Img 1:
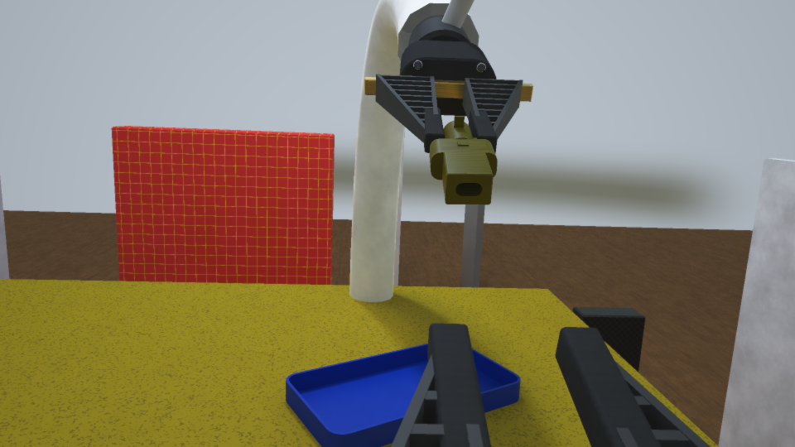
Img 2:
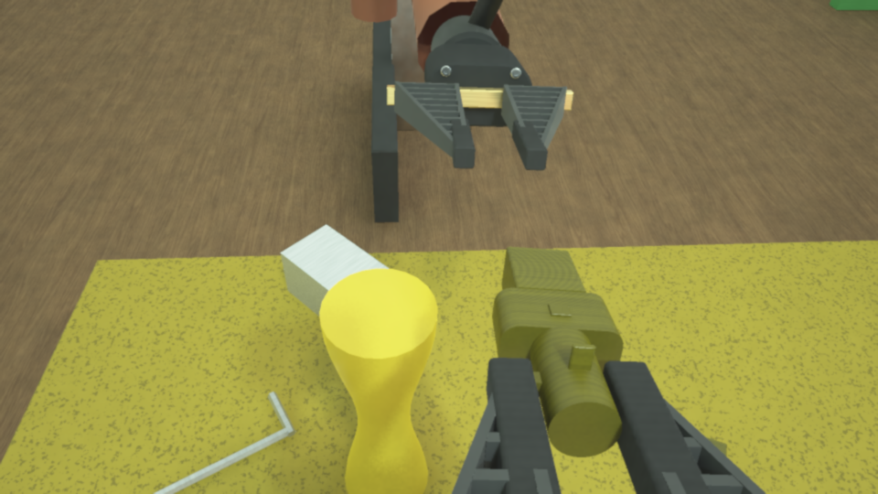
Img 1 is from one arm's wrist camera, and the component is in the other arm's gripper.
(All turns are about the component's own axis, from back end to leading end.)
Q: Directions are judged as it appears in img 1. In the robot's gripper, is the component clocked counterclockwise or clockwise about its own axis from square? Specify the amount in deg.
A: counterclockwise, 2°
